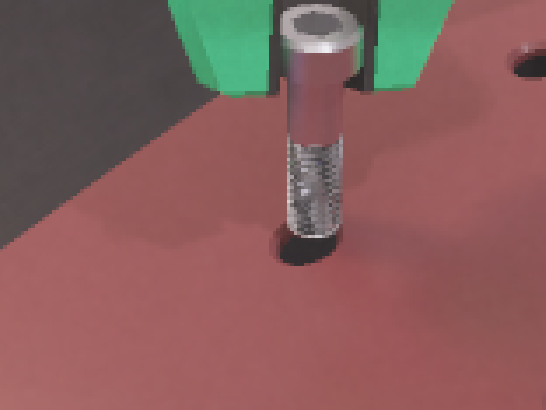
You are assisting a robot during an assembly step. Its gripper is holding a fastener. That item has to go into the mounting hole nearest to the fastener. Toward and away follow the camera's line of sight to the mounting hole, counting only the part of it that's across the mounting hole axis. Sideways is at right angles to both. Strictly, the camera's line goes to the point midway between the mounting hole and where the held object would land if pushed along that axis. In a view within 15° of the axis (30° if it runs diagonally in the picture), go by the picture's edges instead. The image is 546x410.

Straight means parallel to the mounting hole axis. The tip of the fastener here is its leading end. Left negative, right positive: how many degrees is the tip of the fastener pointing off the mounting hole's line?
-14°

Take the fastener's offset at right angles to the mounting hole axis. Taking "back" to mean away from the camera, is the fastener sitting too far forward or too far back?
too far back

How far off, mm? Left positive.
-1.8 mm

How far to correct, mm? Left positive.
1.8 mm

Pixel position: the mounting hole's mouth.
(306,239)

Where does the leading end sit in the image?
(313,223)

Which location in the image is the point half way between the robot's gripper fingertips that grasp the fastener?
(307,89)

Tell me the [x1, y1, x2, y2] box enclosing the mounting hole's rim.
[275, 217, 336, 260]

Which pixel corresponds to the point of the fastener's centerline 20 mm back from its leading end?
(315,106)

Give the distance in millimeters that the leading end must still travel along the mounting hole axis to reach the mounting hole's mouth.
1.0 mm

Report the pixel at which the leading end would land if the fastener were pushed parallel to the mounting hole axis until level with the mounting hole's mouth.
(315,229)

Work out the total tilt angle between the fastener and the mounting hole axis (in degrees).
14 degrees
